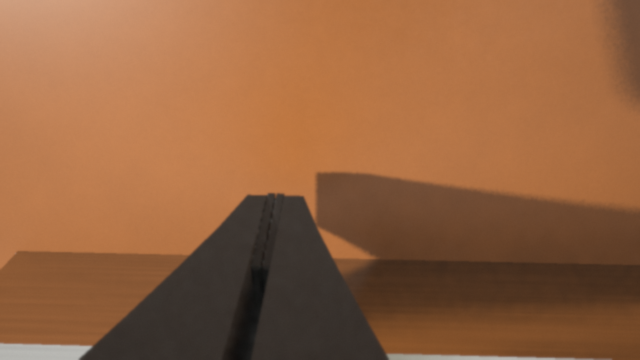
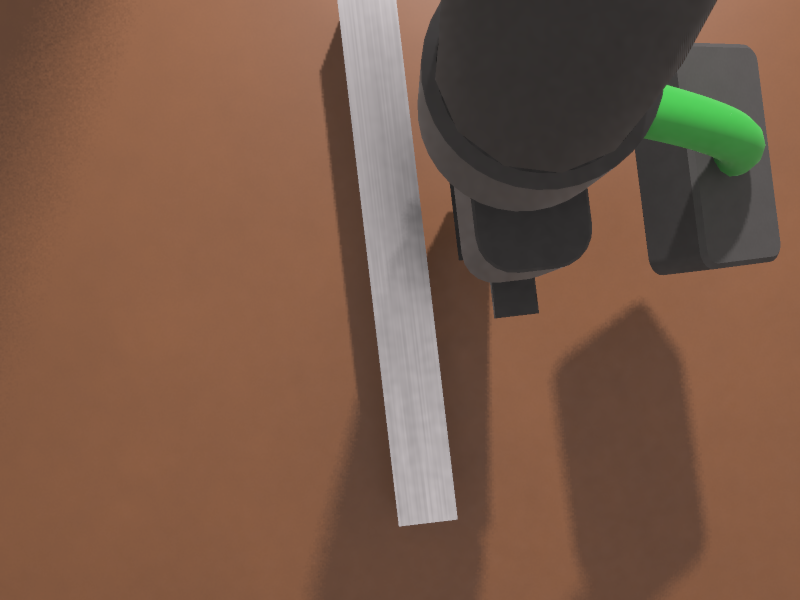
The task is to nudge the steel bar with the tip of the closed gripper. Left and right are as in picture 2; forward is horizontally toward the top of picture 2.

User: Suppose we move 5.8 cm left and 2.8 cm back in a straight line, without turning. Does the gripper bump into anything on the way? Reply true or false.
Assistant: true
